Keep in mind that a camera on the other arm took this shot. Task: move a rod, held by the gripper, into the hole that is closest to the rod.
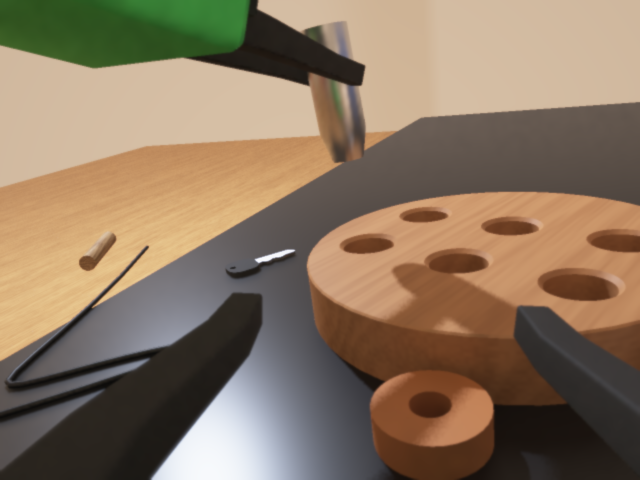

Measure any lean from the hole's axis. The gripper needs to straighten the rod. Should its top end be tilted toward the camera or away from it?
toward
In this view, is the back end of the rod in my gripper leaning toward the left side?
Yes
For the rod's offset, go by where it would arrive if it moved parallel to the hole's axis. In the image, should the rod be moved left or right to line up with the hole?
Right
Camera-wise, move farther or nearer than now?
Nearer
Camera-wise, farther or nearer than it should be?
Farther
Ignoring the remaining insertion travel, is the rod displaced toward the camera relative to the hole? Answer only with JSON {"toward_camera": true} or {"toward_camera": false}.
{"toward_camera": false}
